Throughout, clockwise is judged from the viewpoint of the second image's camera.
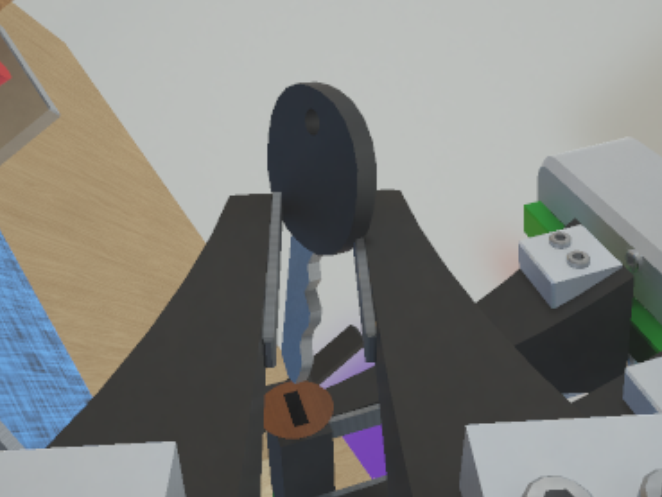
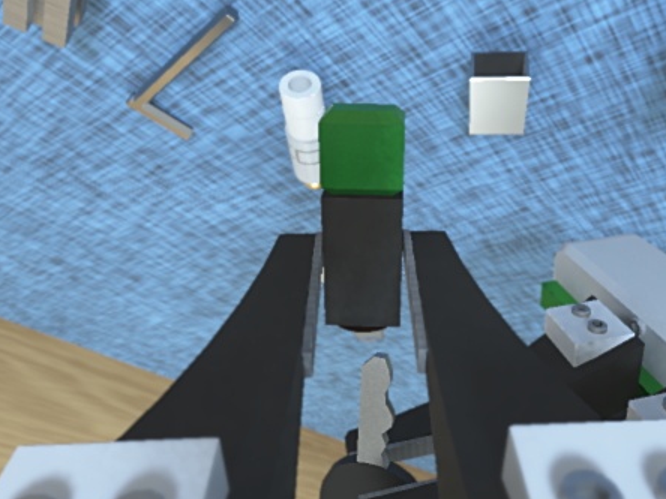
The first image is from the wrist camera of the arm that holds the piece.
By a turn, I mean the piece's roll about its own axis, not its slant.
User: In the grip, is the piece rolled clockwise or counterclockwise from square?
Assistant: Clockwise
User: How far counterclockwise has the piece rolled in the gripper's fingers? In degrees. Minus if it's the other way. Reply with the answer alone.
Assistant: -31
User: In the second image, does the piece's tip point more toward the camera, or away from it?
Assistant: Toward
